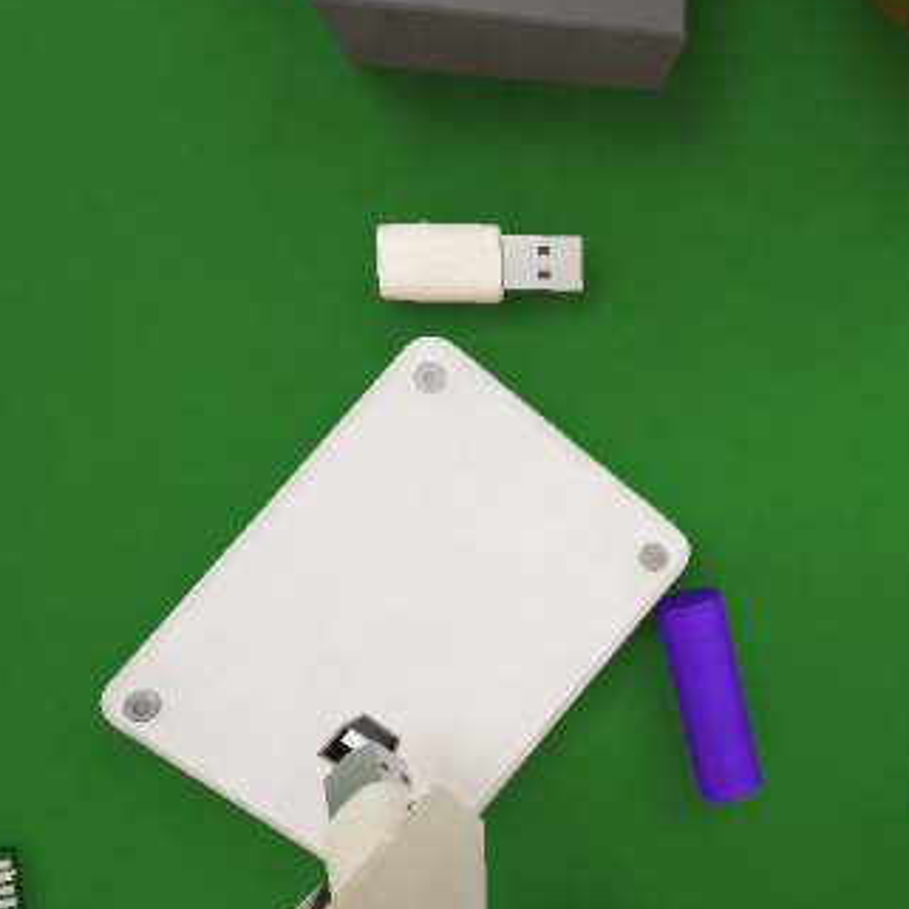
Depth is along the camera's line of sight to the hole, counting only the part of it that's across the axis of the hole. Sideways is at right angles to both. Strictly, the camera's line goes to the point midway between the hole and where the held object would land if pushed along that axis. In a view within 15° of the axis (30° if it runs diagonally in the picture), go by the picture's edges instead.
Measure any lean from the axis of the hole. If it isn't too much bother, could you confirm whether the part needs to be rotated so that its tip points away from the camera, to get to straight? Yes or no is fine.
Yes
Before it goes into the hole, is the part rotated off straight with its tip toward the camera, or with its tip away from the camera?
It's rotated with its tip toward the camera.
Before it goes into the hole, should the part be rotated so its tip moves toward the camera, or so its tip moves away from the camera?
It should be rotated so its tip moves away from the camera.
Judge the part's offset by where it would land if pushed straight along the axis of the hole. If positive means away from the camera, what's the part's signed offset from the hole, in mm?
-5.1 mm
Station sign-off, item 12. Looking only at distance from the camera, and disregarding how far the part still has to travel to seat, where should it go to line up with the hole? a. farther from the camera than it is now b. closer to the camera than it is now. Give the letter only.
a
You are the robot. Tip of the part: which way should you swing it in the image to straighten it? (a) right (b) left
a
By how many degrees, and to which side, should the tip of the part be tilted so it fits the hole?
17° to the right
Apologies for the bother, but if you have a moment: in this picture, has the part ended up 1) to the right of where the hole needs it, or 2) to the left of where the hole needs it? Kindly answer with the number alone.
1
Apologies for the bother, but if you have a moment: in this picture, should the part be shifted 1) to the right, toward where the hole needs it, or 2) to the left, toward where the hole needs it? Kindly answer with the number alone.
2
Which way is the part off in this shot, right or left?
It's off to the right.
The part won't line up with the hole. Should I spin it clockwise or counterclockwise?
Spin it 5° counterclockwise.
